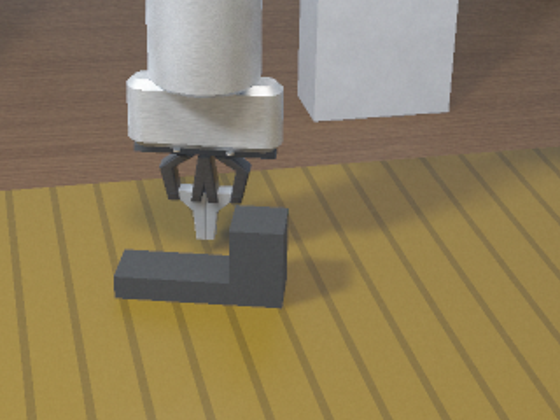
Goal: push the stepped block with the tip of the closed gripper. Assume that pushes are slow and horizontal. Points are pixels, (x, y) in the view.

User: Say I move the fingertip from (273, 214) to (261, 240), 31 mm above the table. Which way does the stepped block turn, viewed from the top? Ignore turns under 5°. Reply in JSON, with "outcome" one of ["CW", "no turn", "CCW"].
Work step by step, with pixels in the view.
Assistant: In the view, it goes mostly down.
The center of mass is at (225, 264). Projected to the push's height, it's at (225, 247).
The push's line passes right of the center of mass.
Pushing down, right of the center of mass, turns it clockwise.
Answer: {"outcome": "CW"}
